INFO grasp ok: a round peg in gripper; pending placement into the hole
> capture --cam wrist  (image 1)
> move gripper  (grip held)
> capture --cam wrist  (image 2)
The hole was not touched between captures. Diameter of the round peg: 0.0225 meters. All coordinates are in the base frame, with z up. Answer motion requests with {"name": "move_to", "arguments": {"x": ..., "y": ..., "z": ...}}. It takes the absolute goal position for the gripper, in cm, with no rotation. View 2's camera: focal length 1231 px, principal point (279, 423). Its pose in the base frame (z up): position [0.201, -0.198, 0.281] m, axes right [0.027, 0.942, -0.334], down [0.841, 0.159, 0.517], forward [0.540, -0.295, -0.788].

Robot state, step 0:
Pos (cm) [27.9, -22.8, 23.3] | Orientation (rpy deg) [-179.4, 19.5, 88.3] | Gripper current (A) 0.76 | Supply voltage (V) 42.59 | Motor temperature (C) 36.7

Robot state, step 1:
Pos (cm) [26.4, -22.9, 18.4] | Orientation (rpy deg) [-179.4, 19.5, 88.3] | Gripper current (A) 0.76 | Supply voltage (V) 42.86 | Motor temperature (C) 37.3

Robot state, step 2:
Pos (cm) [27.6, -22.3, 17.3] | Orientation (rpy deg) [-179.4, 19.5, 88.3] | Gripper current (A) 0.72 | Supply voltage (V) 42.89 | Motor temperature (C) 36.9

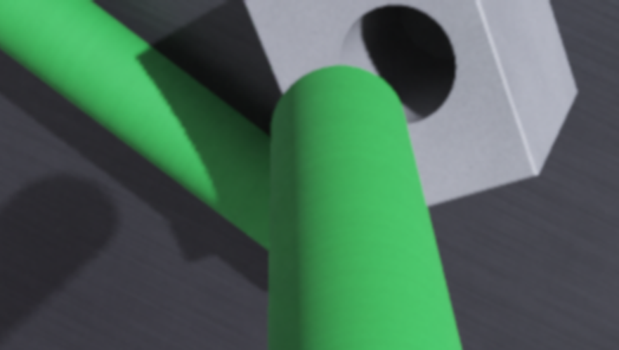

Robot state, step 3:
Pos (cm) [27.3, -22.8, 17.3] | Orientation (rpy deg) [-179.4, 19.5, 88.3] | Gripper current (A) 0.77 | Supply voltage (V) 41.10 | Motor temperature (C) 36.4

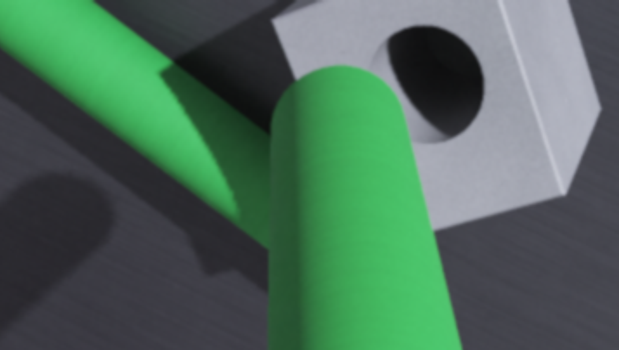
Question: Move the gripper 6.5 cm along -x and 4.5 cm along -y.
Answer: {"name": "move_to", "arguments": {"x": 20.8, "y": -27.3, "z": 17.3}}

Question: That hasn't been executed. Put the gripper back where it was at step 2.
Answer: {"name": "move_to", "arguments": {"x": 27.6, "y": -22.3, "z": 17.3}}
